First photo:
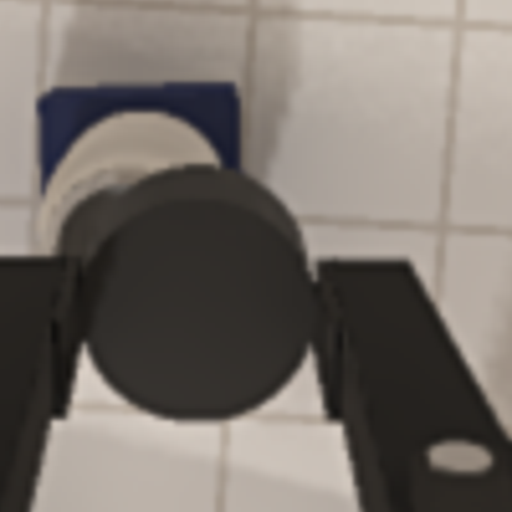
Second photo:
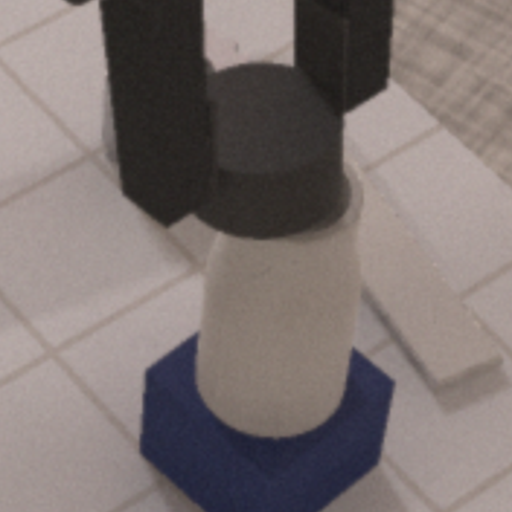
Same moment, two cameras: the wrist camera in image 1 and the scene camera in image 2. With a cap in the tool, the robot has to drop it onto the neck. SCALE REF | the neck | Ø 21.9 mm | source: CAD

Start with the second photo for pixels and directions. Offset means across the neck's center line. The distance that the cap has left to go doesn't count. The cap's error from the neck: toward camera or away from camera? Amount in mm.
Toward camera, 6 mm.

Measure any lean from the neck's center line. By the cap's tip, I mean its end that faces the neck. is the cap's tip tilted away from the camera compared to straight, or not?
no

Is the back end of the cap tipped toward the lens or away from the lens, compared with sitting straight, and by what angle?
Away from the lens, 6°

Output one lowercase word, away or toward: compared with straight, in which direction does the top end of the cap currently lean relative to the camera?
away

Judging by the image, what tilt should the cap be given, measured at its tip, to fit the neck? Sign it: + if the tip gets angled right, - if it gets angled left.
-6°

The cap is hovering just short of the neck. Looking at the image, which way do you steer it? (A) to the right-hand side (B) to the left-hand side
A
